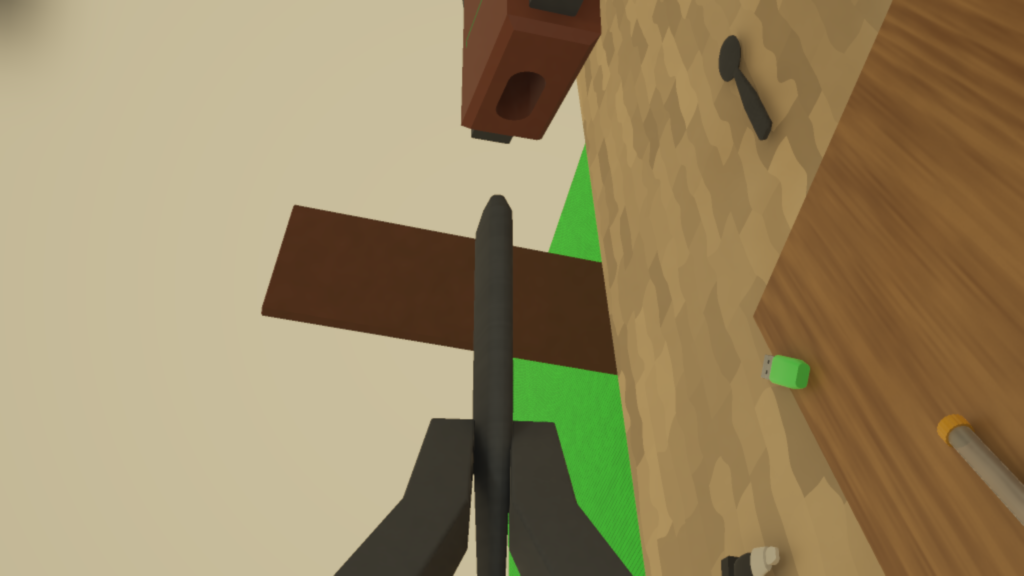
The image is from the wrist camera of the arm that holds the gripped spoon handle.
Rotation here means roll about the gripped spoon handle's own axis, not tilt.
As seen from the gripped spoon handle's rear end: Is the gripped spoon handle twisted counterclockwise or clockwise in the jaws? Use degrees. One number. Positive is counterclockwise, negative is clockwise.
-16
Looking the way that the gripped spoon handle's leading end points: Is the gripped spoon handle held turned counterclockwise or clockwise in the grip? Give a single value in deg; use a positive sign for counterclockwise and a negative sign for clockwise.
-16
